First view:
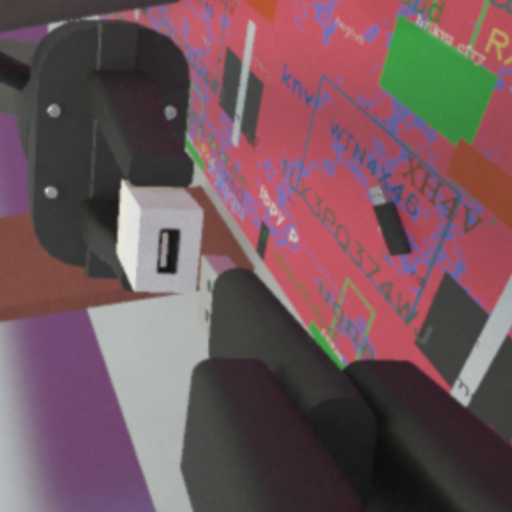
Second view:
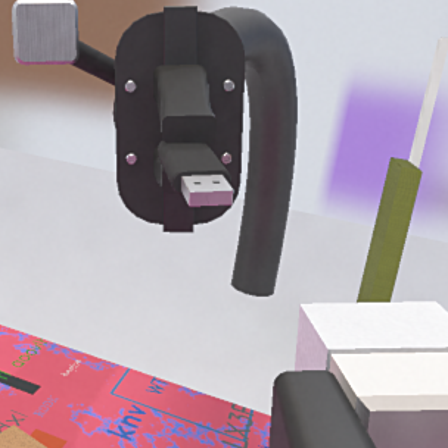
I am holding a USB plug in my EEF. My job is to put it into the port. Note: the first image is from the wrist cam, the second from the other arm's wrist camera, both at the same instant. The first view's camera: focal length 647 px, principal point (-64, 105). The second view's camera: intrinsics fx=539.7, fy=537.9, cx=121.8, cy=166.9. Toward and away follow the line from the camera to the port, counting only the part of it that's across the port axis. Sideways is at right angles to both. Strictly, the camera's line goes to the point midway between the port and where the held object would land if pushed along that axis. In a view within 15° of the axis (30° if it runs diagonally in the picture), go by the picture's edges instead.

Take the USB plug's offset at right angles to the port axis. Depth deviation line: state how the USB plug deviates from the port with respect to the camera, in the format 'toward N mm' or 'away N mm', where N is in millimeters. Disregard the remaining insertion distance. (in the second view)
toward 16.8 mm

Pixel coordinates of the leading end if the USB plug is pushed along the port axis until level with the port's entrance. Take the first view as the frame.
(140, 184)

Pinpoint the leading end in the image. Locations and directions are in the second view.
(211, 198)

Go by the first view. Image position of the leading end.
(212, 287)

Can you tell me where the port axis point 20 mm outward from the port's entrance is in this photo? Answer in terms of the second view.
(322, 287)

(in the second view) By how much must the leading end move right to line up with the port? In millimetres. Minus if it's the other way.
10.9

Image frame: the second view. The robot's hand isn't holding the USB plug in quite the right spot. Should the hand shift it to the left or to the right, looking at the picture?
It should shift it to the right.

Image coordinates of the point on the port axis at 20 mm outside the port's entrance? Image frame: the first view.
(192, 288)

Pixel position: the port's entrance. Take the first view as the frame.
(168, 251)

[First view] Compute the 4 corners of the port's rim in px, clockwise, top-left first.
(159, 228), (180, 229), (176, 274), (156, 273)

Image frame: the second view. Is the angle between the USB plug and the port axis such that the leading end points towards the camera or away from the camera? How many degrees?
away, 5 degrees

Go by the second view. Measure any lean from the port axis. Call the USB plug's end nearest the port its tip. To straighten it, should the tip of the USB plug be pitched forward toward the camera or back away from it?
The tip should be pitched forward toward the camera.

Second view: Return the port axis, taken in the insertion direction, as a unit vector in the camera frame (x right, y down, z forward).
[0.00, 0.28, -0.96]

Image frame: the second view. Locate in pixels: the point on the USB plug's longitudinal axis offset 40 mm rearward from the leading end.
(184, 153)

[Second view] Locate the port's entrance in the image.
(362, 342)

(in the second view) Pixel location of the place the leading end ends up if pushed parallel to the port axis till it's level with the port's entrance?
(262, 301)

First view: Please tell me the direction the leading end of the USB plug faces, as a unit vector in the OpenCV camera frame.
[0.13, -0.15, 0.98]

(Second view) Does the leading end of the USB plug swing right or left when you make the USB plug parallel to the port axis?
left

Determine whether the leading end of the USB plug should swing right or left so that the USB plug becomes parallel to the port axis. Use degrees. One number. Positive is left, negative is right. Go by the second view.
2

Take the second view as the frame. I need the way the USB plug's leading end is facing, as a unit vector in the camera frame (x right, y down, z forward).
[0.07, 0.33, -0.94]

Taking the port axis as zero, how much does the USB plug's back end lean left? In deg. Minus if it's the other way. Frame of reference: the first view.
3

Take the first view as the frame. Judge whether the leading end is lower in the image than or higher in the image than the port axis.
higher

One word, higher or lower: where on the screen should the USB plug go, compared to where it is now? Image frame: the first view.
lower

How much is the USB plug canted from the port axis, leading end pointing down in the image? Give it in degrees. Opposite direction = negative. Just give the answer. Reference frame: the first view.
4

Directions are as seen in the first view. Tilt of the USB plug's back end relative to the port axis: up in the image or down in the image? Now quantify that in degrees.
up, 4 degrees
